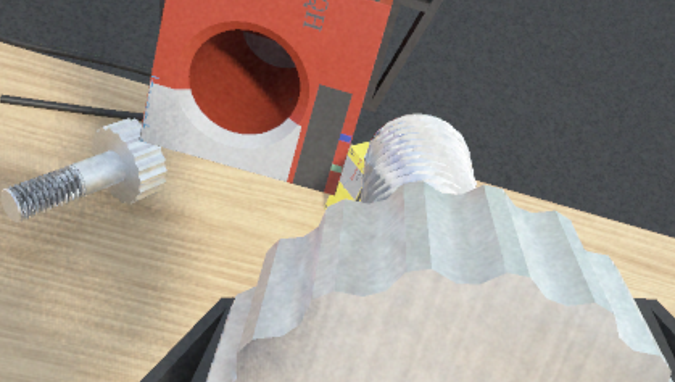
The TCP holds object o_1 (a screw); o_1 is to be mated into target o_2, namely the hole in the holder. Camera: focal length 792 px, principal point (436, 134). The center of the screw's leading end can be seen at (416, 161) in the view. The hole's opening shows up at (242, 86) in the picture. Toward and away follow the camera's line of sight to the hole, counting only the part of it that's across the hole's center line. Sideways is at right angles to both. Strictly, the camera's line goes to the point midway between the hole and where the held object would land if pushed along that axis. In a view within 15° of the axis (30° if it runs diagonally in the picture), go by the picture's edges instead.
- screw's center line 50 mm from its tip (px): (428, 311)
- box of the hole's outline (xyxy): [185, 32, 298, 138]
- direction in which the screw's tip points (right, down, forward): [-0.05, -0.36, 0.93]
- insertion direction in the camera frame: [0.00, -0.38, 0.92]
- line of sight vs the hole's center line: 23.4 degrees
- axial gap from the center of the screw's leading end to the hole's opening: 1.0 mm
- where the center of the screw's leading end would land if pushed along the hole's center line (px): (416, 158)
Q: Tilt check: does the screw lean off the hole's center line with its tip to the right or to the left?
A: left
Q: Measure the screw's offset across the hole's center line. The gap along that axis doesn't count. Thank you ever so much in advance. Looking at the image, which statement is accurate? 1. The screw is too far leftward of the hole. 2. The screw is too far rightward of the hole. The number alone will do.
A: 2
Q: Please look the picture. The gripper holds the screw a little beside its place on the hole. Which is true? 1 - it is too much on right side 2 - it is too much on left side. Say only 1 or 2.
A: 1
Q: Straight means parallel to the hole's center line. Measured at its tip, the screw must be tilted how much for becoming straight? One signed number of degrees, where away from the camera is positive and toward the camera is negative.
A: -2.6°
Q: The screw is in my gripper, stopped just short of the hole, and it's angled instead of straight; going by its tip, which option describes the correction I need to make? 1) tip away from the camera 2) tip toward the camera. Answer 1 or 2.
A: 2
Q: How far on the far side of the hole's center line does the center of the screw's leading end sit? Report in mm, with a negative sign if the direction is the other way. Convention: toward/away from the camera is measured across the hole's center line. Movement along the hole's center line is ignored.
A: 2.3
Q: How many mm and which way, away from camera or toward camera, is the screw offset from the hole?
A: 2.3 mm away from the camera.
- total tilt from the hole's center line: 3.7 degrees
